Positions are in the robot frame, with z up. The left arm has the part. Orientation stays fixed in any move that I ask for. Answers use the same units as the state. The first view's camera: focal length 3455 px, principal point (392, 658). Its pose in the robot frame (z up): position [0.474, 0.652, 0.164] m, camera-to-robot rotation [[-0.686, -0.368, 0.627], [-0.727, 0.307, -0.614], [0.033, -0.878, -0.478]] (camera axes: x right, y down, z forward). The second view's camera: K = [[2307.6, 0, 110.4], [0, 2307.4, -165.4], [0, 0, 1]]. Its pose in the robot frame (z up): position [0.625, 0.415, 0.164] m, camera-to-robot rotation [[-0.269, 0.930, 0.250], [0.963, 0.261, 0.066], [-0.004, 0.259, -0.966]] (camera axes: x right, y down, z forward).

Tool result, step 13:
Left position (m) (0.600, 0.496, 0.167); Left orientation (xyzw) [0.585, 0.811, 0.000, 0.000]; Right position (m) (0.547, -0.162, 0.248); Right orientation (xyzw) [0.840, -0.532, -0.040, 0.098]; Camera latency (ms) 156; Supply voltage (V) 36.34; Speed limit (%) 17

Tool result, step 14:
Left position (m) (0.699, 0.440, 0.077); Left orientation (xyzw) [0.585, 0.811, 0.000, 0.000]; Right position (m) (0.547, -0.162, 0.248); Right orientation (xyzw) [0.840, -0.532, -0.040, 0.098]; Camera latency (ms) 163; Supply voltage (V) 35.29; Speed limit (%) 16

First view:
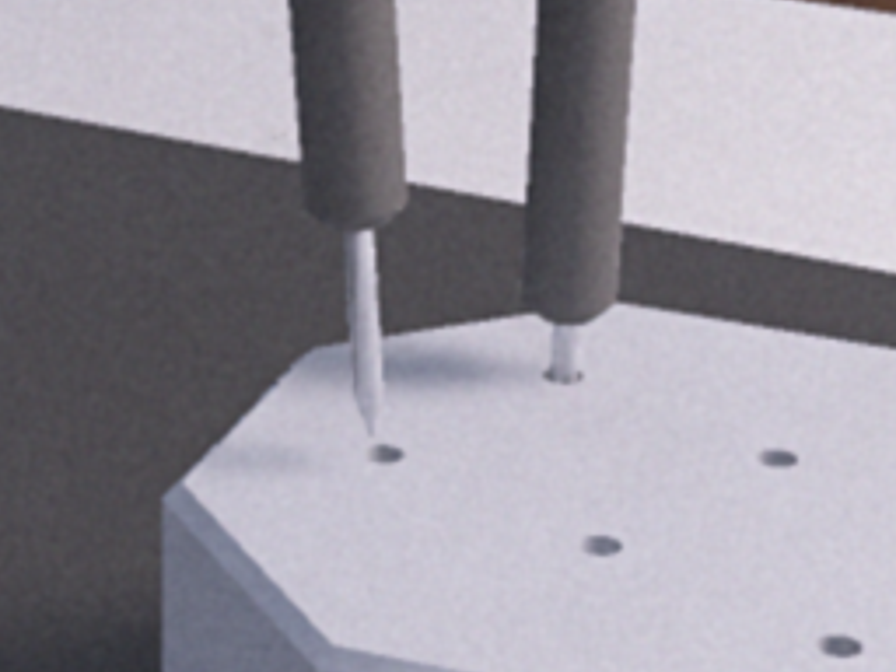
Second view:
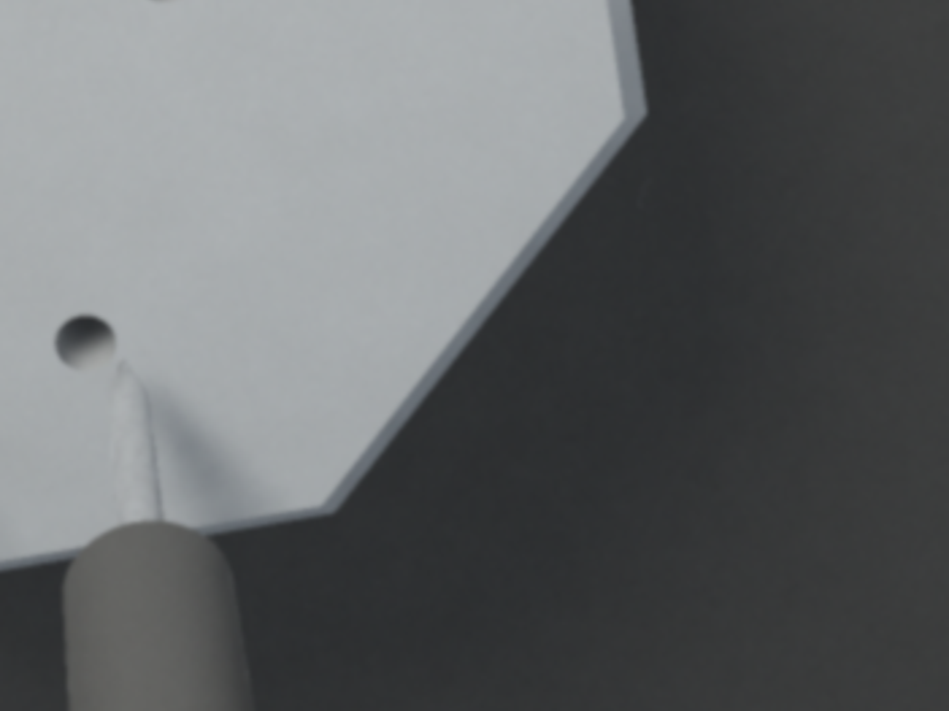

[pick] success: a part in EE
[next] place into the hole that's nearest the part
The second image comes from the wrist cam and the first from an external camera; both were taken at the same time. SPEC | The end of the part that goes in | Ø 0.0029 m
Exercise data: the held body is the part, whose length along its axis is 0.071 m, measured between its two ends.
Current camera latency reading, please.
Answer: 163 ms
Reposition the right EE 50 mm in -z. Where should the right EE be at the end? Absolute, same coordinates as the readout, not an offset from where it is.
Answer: (0.547, -0.162, 0.198)
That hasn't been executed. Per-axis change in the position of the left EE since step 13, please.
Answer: (0.099, -0.056, -0.090)
